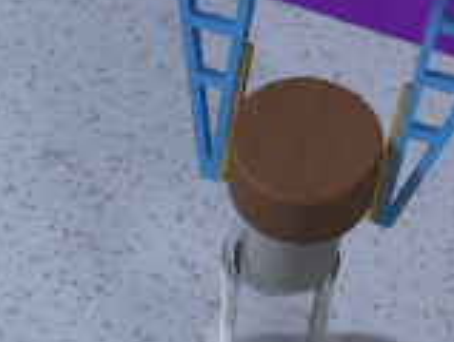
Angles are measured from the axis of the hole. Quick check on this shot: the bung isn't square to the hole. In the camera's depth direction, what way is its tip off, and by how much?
Away from the camera, 2°
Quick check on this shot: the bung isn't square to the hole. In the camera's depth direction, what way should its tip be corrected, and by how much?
Toward the camera, 2°
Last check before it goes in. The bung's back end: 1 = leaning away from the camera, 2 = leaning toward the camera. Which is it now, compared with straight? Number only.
2
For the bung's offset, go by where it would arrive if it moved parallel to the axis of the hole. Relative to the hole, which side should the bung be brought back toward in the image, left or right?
Left
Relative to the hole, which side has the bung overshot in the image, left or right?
Right
